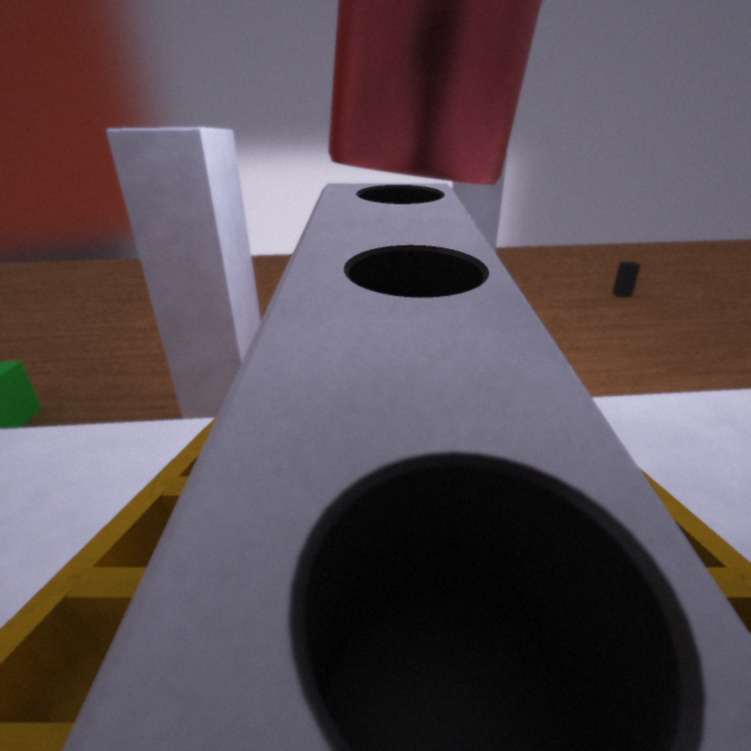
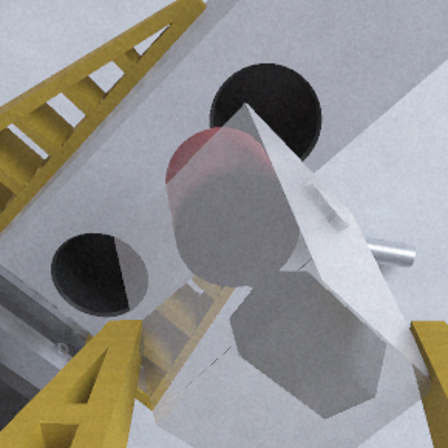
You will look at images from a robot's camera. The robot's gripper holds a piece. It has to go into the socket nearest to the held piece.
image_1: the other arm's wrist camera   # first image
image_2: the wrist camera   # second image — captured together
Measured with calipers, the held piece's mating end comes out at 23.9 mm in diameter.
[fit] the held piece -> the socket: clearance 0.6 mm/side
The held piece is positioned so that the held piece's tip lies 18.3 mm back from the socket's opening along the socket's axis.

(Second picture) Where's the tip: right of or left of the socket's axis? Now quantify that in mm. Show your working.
Tip at x=219, y=179, socket at x=265, y=122
Gap along the axis ≈ 18.3 mm
Pushed straight in, it lands at x=222, y=150
Its miss has a component of 42.7 px left
Scale that way ≈ 4.16 px/mm
Offset = 42.7 / 4.16 = 10.3 mm
=> Left, 10.3 mm

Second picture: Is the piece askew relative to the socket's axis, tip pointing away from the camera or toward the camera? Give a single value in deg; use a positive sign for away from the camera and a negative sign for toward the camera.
0

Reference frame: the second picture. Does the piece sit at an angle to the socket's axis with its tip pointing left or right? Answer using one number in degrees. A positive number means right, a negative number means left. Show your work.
Tip at x=219, y=179
50 mm back along its center line: x=262, y=299
If it were straight, that would be at x=207, y=300
The difference has a component of 55.2 px right
At about 6.27 px/mm, that's 55.2 / 6.27 = 8.8 mm
Its tail end leans asin(8.8 / 50) = 10° that way, so its tip points left
=> -10

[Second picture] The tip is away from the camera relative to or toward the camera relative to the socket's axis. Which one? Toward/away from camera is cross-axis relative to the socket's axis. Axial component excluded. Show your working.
The second picture: tip at x=219, y=179, socket at x=265, y=122
The first picture: tip at x=412, y=172, socket at x=415, y=267
Let g be the gap along the axis, d the offset away from the second picture's camera, and s the offset to the right in the second picture
s ≈ -10.3 mm
In the second picture it looks 11.2 mm out along the axis: 0.3 g + 0.95 d + 0.1 s = 11.2
In the first picture it looks 12.8 mm out along the axis: 0.94 g - 0.22 d + 0.27 s = 12.8
Solving: g = 18.2 mm, d = 7.1 mm
=> Away
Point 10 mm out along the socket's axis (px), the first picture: x=418, y=211
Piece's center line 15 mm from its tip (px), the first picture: x=432, y=40
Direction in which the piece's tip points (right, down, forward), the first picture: [-0.13, 0.88, 0.45]
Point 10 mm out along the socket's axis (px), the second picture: x=266, y=136
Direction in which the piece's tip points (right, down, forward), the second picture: [-0.17, -0.58, 0.80]
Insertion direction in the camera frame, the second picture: [0.00, -0.58, 0.81]
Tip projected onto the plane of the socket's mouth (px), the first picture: x=407, y=295
